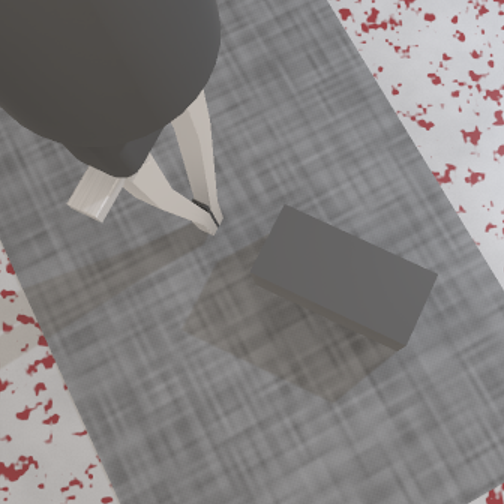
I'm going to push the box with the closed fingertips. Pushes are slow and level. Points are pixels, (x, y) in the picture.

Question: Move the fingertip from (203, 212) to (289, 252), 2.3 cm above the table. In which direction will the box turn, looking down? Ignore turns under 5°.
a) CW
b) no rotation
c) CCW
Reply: b
